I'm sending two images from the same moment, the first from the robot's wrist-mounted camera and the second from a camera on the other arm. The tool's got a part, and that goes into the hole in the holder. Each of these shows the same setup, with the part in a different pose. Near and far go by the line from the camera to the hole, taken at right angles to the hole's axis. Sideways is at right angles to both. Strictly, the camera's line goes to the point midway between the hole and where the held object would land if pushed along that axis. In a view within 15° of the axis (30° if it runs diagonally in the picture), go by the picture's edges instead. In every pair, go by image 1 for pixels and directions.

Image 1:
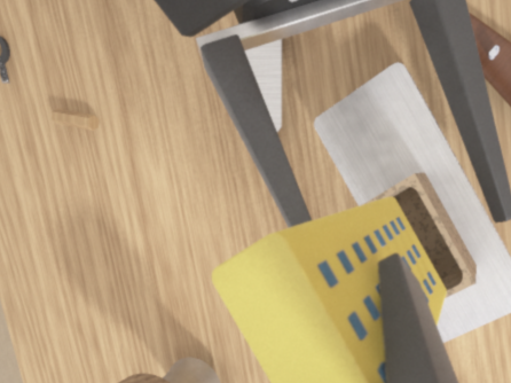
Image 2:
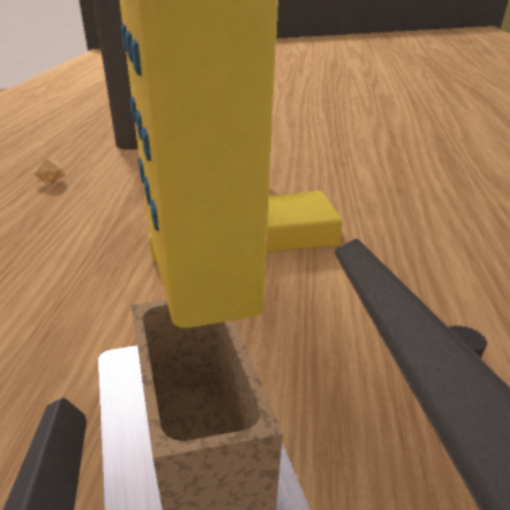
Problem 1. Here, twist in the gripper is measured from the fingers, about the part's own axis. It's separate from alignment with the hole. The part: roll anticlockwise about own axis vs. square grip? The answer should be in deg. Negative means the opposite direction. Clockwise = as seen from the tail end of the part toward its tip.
0
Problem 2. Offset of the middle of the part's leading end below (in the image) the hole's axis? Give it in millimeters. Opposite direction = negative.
0

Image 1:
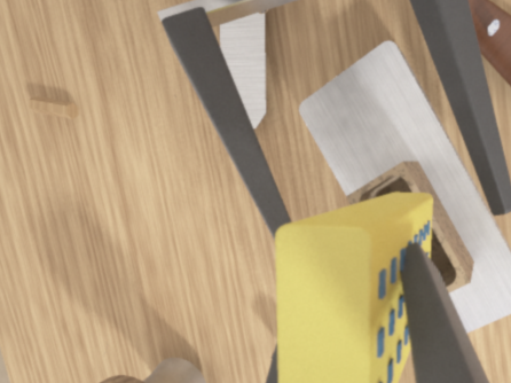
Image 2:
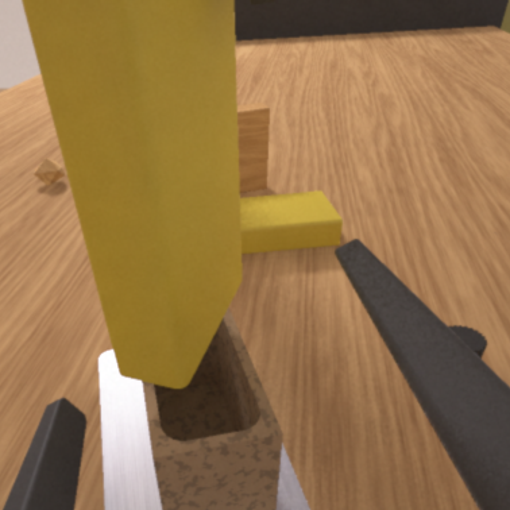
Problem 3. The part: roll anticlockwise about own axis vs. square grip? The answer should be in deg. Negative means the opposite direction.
-31
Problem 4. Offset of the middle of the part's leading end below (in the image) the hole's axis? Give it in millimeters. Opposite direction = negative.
3

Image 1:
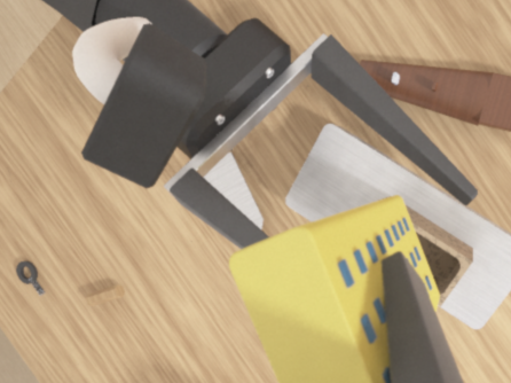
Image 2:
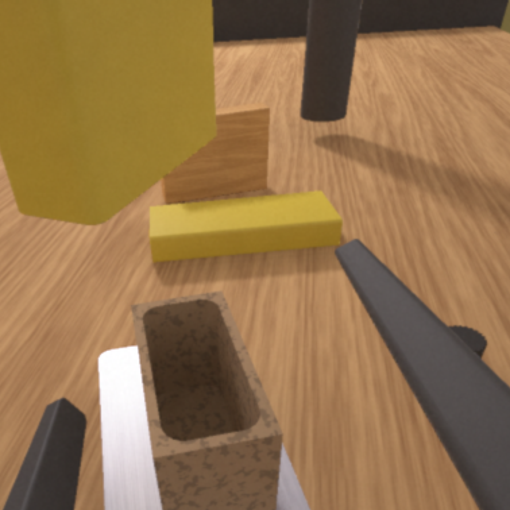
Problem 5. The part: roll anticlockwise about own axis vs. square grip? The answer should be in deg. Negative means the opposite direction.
-8
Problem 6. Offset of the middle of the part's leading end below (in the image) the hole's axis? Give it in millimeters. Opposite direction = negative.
-9

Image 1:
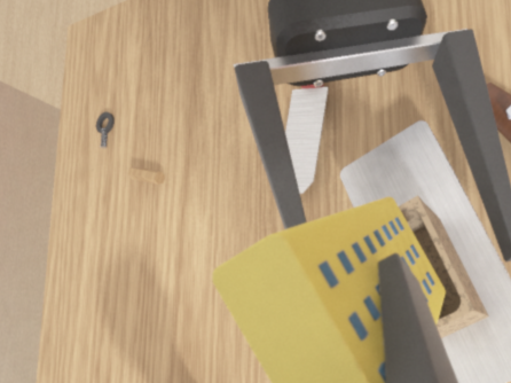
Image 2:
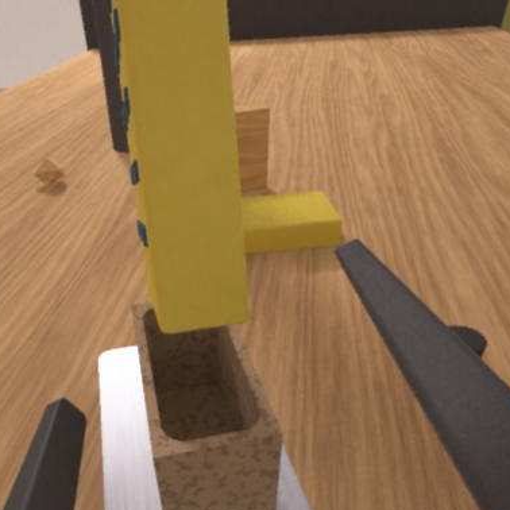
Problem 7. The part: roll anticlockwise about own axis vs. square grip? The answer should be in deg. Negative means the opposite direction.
0
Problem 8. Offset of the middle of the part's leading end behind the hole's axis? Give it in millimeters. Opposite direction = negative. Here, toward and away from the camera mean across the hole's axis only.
1

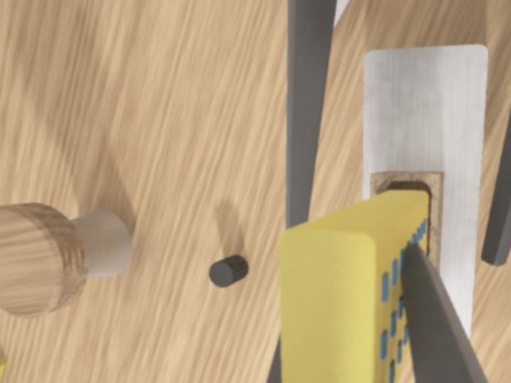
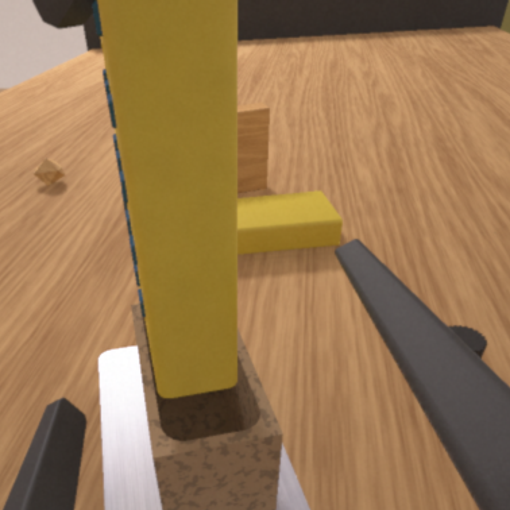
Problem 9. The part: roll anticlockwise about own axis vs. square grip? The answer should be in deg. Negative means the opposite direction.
-31
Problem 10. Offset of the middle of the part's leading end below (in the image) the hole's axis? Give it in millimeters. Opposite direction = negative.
0

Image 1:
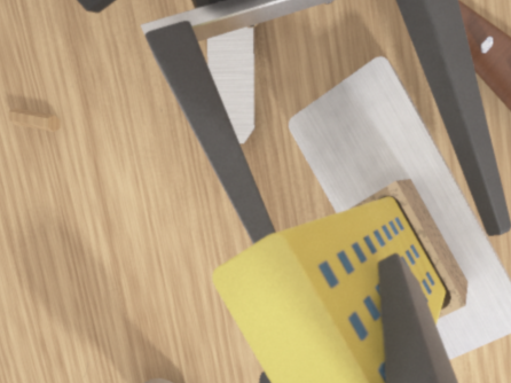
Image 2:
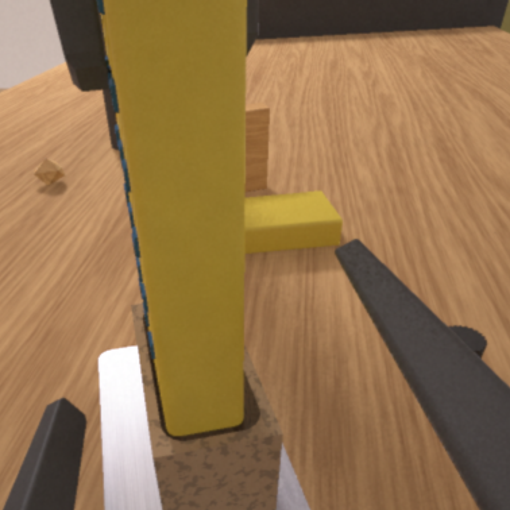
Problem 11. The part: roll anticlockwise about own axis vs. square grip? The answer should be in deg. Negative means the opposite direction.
0
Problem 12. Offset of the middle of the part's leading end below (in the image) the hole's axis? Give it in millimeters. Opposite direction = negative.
-2
